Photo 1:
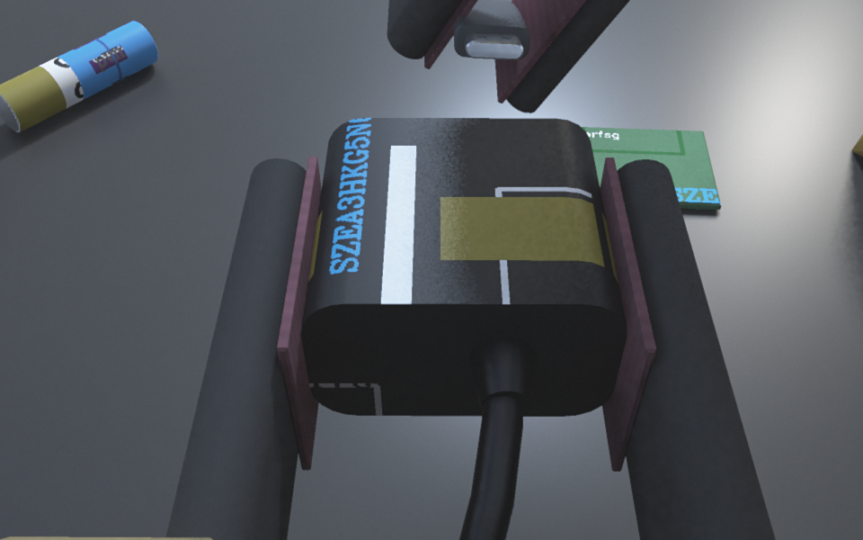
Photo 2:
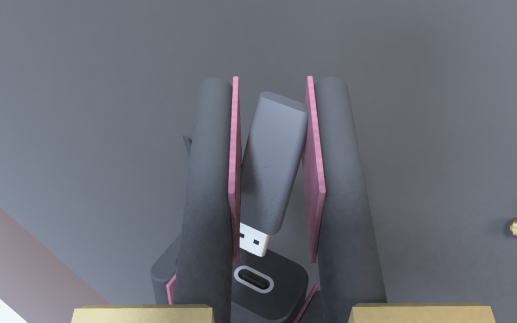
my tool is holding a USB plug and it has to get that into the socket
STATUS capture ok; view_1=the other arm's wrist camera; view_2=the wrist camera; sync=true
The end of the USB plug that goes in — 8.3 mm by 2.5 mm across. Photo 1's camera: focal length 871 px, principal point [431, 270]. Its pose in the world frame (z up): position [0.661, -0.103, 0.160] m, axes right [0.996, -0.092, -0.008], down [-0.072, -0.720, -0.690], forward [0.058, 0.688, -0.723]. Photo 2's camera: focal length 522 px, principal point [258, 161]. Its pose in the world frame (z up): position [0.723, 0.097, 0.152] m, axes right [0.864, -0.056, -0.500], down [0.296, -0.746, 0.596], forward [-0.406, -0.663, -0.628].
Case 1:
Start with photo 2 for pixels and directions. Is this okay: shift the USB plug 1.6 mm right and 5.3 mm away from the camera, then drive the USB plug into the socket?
No. Tilt the USB plug's tail end 10° left and 19° toward the camera, pivoting on its leading end. Twist it 2° clockwise, as seen from its tail end. Then make that move, and push it straight in.

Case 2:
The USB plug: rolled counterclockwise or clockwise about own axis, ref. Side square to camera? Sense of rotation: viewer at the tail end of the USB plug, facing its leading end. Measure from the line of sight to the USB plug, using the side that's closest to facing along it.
clockwise

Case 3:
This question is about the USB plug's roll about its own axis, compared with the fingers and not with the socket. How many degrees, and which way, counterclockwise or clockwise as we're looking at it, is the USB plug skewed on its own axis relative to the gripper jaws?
25 degrees clockwise

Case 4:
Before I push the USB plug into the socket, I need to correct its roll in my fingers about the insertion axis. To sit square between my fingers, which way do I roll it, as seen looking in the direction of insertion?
Counterclockwise
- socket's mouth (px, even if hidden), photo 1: [491, 170]
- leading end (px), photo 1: [494, 50]
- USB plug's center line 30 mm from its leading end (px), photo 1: [486, 18]
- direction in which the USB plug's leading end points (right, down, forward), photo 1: [-0.02, 0.42, -0.91]
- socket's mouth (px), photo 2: [253, 279]
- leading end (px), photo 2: [248, 248]
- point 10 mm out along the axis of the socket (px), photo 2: [254, 256]
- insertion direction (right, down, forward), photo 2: [-0.03, 0.72, 0.70]
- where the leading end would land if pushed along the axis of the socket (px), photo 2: [246, 297]
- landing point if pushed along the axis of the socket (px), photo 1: [501, 137]

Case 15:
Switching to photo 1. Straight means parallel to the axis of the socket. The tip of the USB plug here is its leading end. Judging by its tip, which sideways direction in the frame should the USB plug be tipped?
Left

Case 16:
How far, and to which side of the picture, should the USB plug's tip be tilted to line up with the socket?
2° to the left
